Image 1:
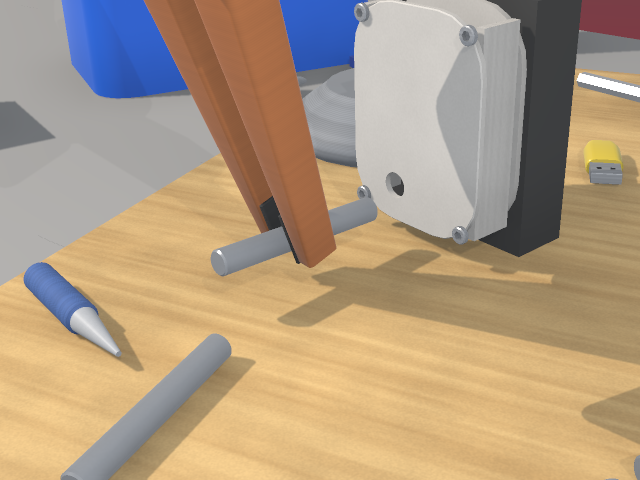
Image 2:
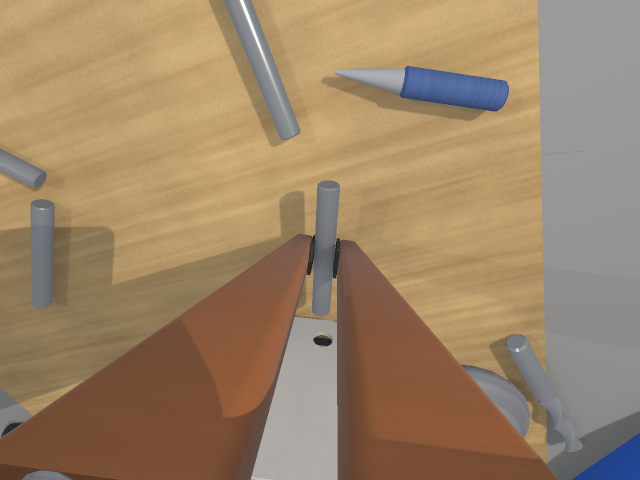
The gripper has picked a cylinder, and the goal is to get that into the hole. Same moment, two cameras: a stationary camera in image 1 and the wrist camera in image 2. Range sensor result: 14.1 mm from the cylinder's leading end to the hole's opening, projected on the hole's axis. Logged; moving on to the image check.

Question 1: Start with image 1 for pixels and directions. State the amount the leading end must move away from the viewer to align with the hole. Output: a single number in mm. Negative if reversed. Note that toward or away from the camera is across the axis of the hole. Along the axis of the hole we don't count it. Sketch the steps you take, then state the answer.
Image 1: leading end at (369, 208), hole at (394, 185)
Image 2: leading end at (320, 310), hole at (322, 339)
Let g be the gap along the axis, d the offset away from image 1's camera, and s the offset downward in image 1
s ≈ 4.6 mm
In image 1 it looks 10.7 mm out along the axis: 0.77 g + 0.64 d - 0.01 s = 10.7
In image 2 it looks -2.7 mm across the axis (right is positive): 0.83 d - 0.55 s = -2.7
Solving: g = 14.1 mm, d = -0.2 mm
Answer: 0.2
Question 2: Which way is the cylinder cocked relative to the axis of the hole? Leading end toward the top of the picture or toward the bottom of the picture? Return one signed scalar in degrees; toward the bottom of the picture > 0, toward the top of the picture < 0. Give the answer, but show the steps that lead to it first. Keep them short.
Leading end at (369, 208)
50 mm back along its center line: (254, 250)
If it were straight, that would be at (250, 255)
The difference has a component of 3.0 px toward the top of the picture
At about 3.24 px/mm, that's 3.0 / 3.24 = 0.9 mm
Its rear end leans asin(0.9 / 50) = 1° that way, so its leading end points toward the bottom of the picture
Answer: 1
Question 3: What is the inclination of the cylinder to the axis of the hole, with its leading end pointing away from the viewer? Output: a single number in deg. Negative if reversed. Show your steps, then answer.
If it were straight, the cylinder would be seen about 53° from end-on
It's seen about 49° from end-on
Its rear end leans 53 - 49 = 4° toward the viewer, so its leading end points away from the viewer
Answer: 4
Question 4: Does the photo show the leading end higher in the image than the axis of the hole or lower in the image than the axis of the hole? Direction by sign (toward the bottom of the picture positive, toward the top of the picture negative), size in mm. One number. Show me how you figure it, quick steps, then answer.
Leading end at (369, 208), hole at (394, 185)
Gap along the axis ≈ 14.1 mm
Pushed straight in, it lands at (399, 197)
Its miss has a component of 13.3 px toward the bottom of the picture
Scale that way ≈ 2.85 px/mm
Offset = 13.3 / 2.85 = 4.7 mm
Answer: 4.7
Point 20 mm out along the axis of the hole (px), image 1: (351, 201)
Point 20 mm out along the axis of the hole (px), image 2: (327, 307)
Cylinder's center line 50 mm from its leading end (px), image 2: (326, 217)
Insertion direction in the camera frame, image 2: [-0.10, 0.85, 0.51]
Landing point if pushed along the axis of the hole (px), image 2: (318, 332)
